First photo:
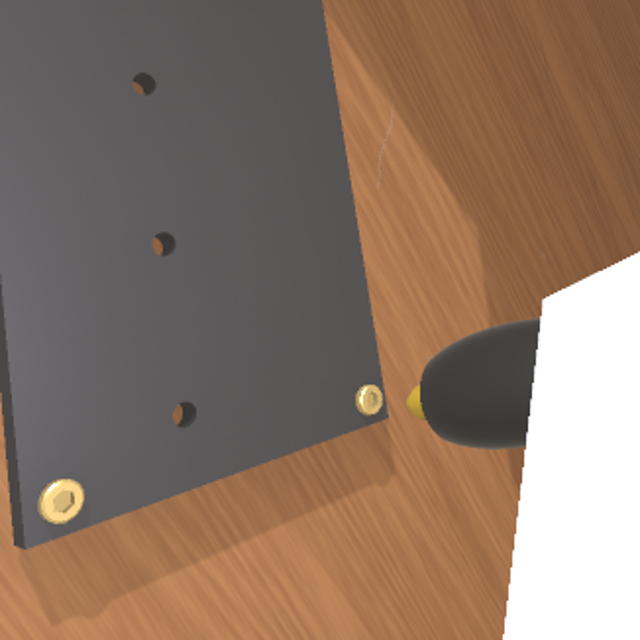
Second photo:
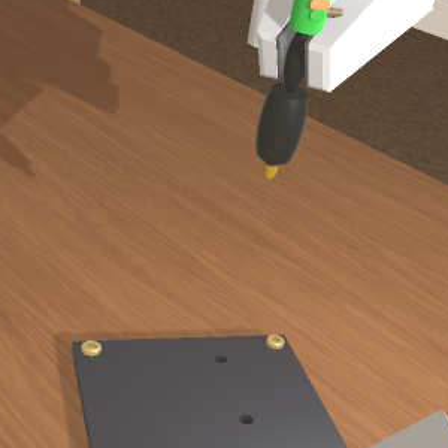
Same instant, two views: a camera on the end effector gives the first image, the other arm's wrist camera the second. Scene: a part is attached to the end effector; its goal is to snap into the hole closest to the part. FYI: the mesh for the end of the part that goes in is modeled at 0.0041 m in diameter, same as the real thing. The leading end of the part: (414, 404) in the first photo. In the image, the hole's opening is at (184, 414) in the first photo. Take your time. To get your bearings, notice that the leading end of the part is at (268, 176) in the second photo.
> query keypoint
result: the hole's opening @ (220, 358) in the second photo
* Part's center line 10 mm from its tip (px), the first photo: (473, 392)
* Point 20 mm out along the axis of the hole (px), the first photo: (242, 415)
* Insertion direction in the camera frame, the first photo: [-0.71, 0.22, 0.67]
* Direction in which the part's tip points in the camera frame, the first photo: [-0.67, 0.34, 0.66]
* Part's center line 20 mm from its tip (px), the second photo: (284, 109)
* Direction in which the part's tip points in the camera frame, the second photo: [-0.20, 0.70, 0.69]
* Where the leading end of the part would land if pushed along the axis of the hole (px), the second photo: (233, 362)
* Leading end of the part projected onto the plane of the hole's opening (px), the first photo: (162, 406)

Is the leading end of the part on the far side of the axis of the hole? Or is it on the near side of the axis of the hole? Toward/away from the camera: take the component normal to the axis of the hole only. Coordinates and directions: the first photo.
Near side

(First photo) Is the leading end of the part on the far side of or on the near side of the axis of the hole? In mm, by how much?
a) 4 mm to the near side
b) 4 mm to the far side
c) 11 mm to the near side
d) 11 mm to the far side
a

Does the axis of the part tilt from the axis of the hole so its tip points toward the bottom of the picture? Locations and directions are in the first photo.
Yes

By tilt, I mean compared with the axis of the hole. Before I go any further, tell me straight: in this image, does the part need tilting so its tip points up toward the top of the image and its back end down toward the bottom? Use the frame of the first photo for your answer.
Yes

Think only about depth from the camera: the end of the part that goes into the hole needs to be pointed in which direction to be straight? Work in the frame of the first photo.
Toward the camera

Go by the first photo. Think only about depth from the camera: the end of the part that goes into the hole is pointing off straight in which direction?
Away from the camera

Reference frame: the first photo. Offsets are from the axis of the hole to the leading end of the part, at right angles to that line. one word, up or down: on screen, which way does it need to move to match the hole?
down

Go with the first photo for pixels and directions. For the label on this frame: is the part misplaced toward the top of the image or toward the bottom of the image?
Top

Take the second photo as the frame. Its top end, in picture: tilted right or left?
right

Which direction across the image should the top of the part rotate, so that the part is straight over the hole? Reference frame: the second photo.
Left
